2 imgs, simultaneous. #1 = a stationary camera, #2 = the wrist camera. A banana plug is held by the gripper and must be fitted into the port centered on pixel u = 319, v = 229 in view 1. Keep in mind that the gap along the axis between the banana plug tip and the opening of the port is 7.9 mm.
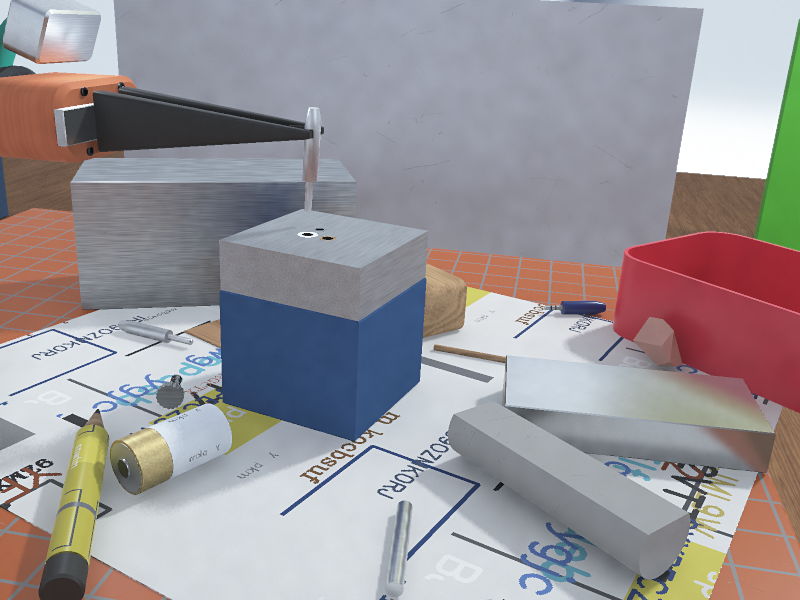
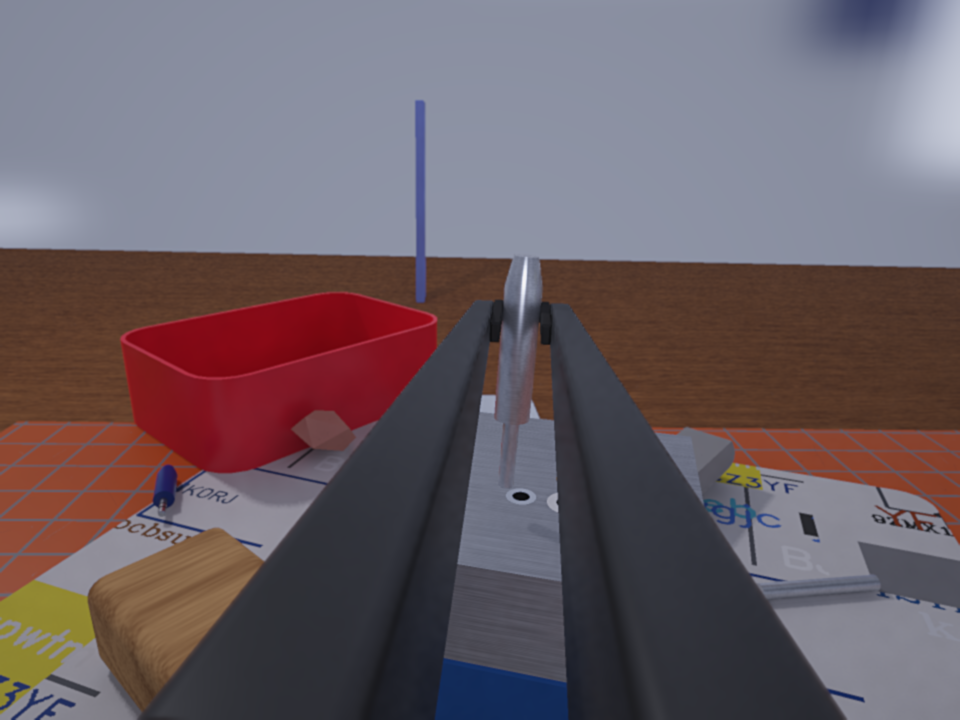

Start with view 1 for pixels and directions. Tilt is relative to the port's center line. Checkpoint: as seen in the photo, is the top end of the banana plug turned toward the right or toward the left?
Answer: right
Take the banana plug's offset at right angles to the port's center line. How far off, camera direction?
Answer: 7.2 mm too far from the camera.
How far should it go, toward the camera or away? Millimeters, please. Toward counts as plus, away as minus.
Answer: +7.2 mm
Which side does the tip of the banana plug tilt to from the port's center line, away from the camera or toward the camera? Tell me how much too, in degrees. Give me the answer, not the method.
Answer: 4 deg away
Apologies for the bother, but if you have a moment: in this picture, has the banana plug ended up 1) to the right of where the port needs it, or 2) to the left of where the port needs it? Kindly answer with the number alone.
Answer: 2
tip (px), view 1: [307, 211]
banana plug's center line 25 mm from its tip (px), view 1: [310, 167]
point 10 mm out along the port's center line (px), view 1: [319, 211]
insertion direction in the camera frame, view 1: [-0.05, 0.94, 0.35]
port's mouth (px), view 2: [521, 496]
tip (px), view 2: [505, 486]
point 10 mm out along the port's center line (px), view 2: [522, 462]
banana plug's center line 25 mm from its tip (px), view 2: [514, 390]
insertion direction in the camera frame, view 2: [-0.03, 0.94, 0.33]
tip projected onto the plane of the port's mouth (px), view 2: [504, 513]
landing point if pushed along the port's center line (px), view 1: [307, 225]
